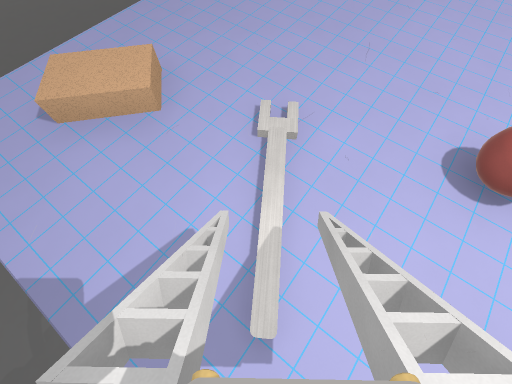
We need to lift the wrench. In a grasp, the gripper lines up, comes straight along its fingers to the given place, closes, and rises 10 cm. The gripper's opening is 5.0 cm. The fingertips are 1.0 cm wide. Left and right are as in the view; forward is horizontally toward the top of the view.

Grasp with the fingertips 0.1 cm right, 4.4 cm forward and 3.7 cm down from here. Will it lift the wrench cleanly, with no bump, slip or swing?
Yes.
